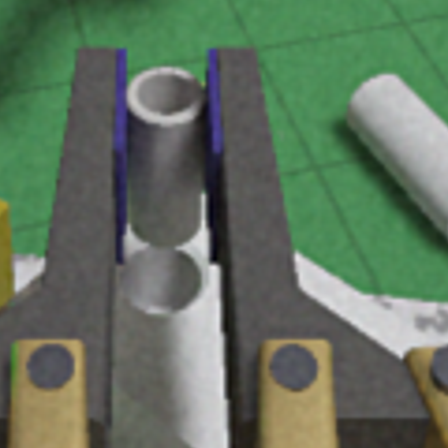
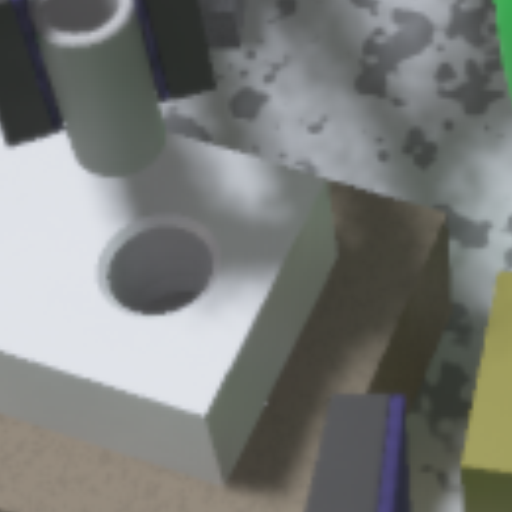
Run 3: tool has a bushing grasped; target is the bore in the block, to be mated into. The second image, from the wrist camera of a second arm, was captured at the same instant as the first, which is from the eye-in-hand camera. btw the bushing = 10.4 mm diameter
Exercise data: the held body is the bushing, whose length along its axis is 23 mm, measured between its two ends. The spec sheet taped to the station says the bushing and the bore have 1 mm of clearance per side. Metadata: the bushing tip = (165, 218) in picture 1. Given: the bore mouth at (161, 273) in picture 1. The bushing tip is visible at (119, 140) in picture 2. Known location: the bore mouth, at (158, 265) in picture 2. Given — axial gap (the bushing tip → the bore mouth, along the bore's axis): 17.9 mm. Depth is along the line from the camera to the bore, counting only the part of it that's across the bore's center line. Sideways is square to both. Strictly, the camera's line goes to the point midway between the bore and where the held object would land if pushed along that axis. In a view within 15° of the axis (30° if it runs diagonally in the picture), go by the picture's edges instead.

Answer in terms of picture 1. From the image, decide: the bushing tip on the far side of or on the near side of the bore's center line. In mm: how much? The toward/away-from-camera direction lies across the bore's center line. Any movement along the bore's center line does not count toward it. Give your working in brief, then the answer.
Picture 1: tip at (165, 218), bore at (161, 273)
Picture 2: tip at (119, 140), bore at (158, 265)
Let g be the gap along the axis, d the offset away from picture 1's camera, and s the offset to the right in picture 1
s ≈ 0.5 mm
In picture 1 it looks 7.1 mm out along the axis: 0.63 g + 0.77 d = 7.1
In picture 2 it looks 14.6 mm out along the axis: 0.57 g - 0.82 d = 14.6
Solving: g = 17.9 mm, d = -5.4 mm
Answer: 5.4 mm to the near side
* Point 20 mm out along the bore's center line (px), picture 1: (162, 177)
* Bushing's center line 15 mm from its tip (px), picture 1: (165, 138)
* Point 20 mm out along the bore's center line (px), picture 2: (130, 164)
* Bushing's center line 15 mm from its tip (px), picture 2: (95, 54)
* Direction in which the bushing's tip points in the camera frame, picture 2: [-0.01, 0.65, 0.76]
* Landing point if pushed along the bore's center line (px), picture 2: (145, 230)
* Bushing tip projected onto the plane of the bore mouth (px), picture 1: (164, 304)

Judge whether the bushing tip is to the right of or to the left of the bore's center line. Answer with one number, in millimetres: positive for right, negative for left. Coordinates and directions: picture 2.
-0.5
